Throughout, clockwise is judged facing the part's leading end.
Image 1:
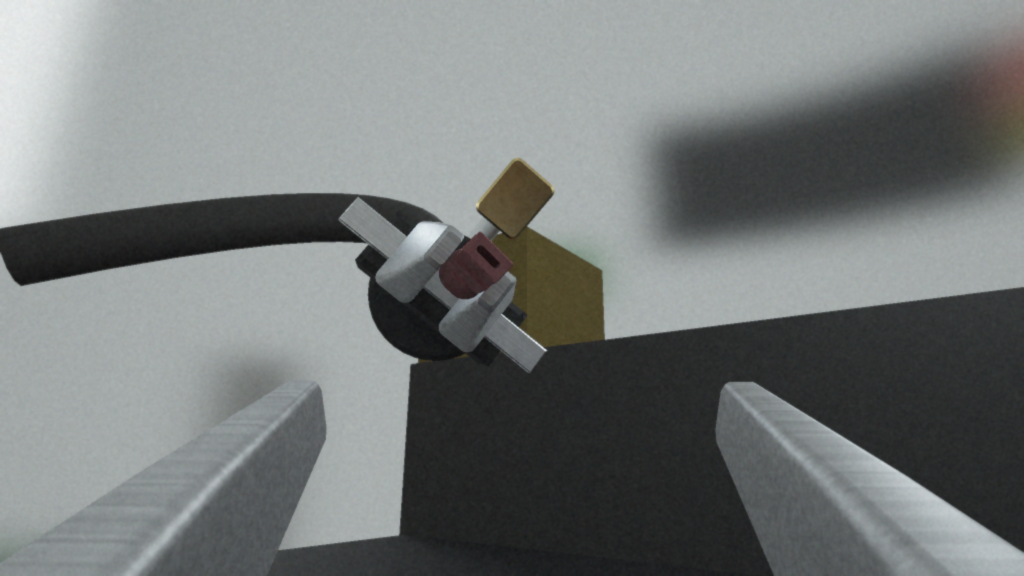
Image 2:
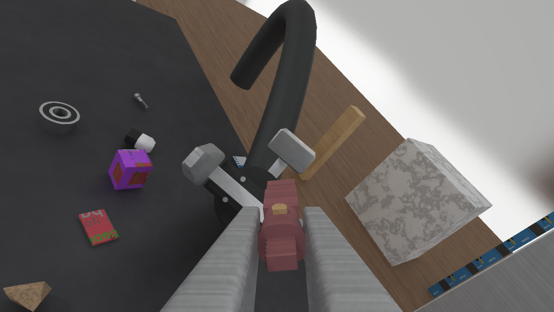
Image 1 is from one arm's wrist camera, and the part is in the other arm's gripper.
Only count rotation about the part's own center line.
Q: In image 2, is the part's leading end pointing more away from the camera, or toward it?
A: away
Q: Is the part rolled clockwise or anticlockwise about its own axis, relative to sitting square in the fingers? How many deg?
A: 5 degrees clockwise
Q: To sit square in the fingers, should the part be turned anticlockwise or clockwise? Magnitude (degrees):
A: 5 degrees anticlockwise
